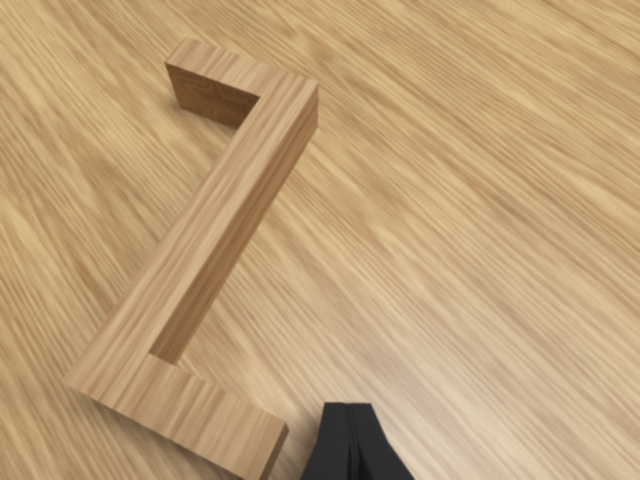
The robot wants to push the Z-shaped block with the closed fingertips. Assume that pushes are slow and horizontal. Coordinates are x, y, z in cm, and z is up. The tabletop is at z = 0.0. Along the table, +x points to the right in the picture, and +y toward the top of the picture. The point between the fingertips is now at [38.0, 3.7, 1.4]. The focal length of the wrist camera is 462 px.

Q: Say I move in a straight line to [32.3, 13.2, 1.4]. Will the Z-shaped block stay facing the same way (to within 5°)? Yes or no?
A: Yes
